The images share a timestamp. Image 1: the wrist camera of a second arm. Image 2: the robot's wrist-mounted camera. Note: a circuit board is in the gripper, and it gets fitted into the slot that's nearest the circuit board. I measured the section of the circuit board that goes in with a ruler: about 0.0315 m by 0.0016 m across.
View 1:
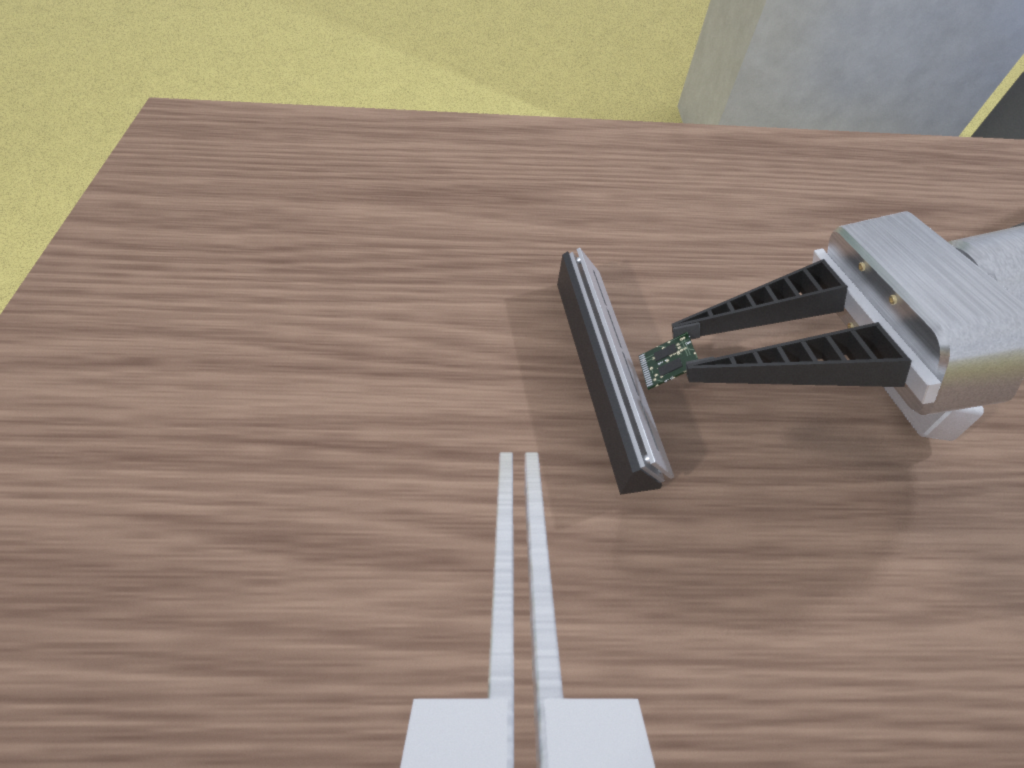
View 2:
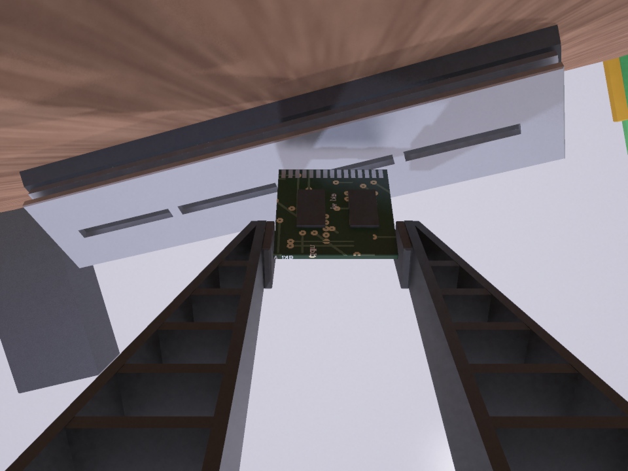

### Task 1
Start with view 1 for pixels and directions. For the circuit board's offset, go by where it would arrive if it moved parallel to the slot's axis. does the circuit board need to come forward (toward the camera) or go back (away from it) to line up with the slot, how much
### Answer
forward, 6 mm
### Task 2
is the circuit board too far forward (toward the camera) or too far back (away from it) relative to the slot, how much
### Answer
too far back, 6 mm
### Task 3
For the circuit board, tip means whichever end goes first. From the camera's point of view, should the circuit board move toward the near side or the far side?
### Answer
Toward the near side.
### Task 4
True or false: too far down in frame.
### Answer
True
